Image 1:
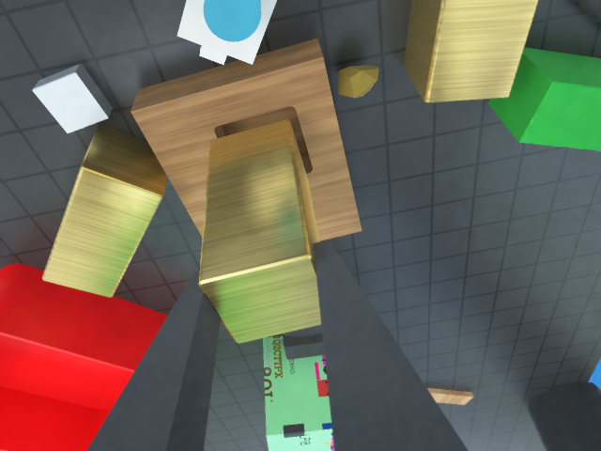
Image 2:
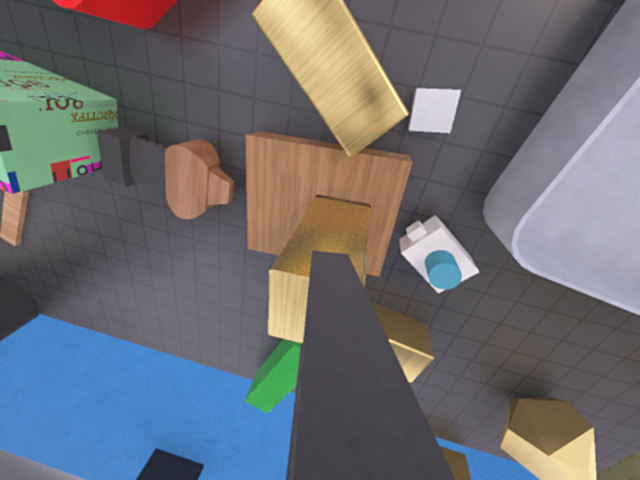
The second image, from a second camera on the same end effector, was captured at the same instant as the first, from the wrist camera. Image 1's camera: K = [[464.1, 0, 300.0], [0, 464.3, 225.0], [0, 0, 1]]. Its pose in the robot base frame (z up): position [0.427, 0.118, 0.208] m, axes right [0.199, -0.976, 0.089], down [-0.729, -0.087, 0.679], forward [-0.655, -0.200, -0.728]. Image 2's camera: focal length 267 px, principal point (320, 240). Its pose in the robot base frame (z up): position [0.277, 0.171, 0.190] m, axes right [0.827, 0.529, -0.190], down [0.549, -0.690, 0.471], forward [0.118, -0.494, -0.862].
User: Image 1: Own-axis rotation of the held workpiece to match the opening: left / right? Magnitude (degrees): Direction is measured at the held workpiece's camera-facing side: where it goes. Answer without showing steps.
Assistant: 0°
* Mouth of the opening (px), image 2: (338, 224)
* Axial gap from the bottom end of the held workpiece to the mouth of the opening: 9 mm
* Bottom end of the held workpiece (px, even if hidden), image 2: (337, 227)
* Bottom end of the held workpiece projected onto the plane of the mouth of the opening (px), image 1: (260, 151)
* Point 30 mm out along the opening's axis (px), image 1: (268, 190)
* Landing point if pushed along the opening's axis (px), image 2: (339, 221)
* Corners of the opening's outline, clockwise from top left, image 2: (314, 193), (371, 204), (360, 253), (309, 242)
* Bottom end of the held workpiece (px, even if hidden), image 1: (261, 162)
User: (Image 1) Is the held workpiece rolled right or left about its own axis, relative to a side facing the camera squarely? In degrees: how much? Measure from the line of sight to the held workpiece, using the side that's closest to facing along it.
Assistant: 14° left
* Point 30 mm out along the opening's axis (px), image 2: (332, 245)
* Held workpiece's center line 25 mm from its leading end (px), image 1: (263, 196)
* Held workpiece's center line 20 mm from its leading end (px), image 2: (333, 241)
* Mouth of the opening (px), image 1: (265, 150)
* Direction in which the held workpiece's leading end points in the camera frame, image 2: [0.19, -0.48, 0.86]
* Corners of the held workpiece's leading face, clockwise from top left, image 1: (210, 140), (288, 119), (307, 181), (237, 199)
